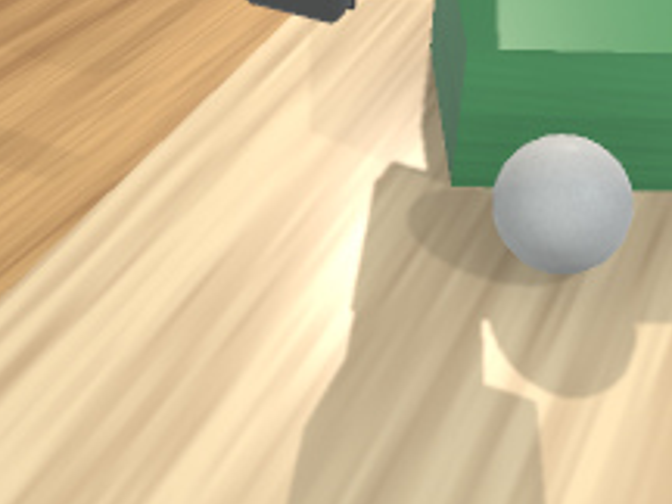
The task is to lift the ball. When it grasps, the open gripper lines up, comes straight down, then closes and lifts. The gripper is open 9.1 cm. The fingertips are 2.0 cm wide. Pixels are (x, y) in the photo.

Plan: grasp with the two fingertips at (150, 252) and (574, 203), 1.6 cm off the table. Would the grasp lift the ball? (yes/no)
no
